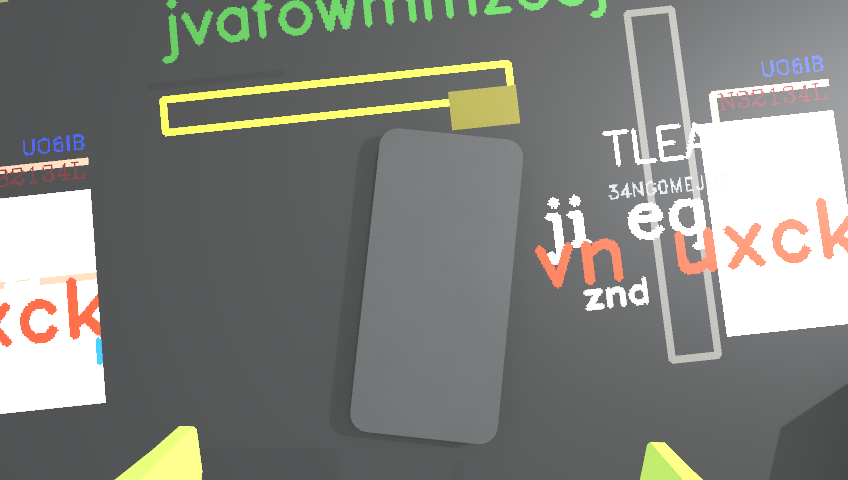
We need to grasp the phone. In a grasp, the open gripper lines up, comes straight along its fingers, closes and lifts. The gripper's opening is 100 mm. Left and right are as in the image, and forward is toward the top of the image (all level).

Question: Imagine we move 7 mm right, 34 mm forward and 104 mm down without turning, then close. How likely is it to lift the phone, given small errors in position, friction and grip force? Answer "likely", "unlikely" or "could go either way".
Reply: unlikely

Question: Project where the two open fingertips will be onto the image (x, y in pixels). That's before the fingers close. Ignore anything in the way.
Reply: (326, 281) and (550, 288)
